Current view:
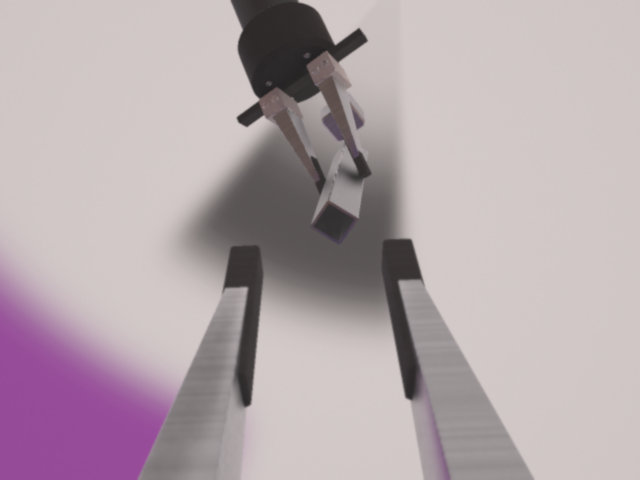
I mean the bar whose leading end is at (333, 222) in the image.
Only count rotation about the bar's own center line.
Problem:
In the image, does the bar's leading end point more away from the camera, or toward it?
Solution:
toward
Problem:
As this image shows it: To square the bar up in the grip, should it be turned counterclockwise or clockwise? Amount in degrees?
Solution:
clockwise, 24 degrees
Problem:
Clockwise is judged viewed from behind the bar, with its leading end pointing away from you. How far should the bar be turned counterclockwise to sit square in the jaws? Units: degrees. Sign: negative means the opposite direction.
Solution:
24
